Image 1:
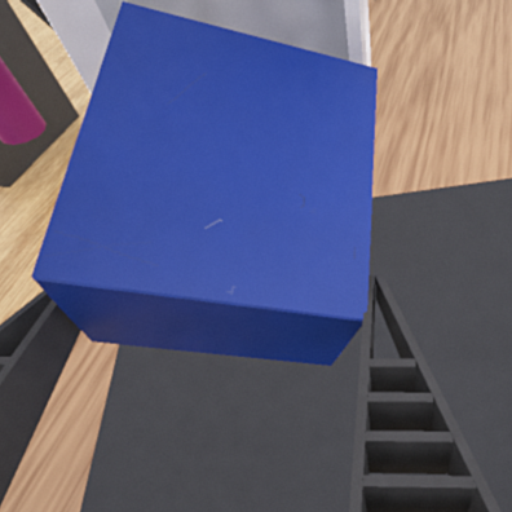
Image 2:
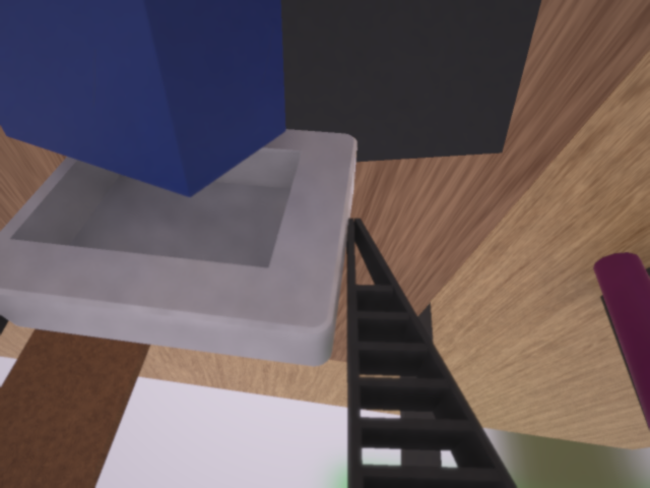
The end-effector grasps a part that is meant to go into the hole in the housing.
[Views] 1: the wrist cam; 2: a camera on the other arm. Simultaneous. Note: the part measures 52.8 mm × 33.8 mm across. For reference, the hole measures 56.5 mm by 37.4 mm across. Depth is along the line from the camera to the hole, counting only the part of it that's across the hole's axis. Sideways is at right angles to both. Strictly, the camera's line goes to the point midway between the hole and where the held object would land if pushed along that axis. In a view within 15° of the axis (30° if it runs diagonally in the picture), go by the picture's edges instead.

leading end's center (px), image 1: (255,95)
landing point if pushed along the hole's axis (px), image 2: (164,163)
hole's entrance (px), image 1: (229,39)
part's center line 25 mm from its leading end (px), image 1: (241,179)
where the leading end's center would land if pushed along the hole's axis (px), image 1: (261,75)
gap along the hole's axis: 9 mm
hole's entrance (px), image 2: (170,190)
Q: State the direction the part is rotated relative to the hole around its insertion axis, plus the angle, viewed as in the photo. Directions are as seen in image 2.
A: clockwise, 18°
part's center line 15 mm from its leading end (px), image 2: (132,66)
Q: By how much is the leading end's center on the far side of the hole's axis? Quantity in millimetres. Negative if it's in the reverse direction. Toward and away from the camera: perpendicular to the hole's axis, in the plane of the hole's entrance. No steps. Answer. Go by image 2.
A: 10
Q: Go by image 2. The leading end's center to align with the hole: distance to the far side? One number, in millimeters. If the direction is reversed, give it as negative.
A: -10
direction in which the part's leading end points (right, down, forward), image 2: [-0.03, 0.77, 0.64]
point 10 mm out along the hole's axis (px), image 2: (155,156)
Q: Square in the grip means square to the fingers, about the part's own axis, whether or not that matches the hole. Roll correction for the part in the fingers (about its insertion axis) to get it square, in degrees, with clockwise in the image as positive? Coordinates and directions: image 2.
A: -18°
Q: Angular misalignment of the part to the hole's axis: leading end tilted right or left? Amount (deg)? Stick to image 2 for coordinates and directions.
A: 8° left
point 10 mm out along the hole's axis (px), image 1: (220,62)
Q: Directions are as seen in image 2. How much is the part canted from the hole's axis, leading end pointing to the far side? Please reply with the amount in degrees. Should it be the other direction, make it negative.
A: -9
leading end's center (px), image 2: (151,135)
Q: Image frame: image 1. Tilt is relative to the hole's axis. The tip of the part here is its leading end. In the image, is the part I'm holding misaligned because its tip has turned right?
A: No
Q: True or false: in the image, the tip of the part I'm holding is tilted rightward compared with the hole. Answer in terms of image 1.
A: False
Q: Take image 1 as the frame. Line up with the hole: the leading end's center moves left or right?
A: left
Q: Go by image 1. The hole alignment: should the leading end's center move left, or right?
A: left
